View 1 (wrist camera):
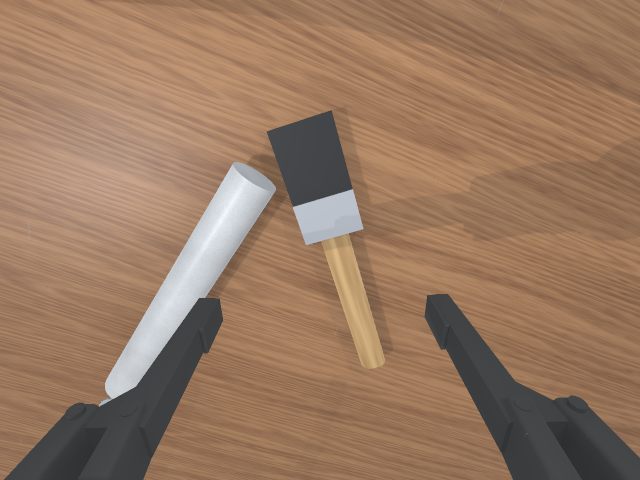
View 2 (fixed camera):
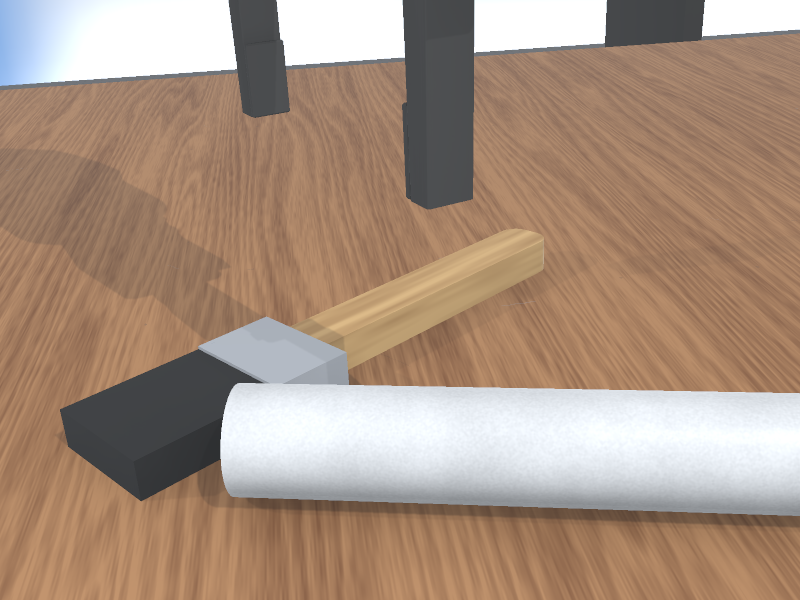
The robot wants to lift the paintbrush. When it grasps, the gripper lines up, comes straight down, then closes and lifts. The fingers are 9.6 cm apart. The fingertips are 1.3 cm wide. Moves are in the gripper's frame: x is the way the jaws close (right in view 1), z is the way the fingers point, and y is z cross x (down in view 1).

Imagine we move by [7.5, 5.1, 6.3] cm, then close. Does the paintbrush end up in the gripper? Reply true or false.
false
